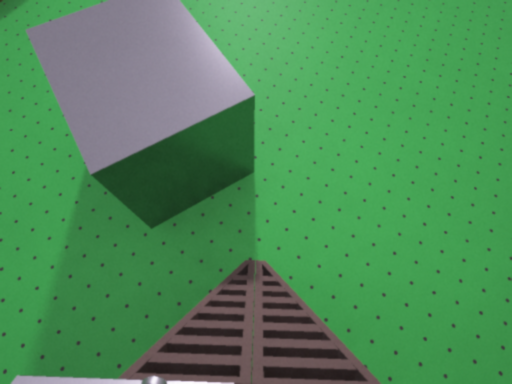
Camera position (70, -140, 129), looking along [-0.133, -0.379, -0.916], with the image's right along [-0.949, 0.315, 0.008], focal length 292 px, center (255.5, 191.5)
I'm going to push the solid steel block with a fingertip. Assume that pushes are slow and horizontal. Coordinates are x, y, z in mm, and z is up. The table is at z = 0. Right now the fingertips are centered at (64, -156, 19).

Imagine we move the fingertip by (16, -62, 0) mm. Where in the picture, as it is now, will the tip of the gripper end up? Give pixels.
(178, 145)

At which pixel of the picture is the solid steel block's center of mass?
(157, 111)

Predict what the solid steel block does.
It slides along with almost no turn.
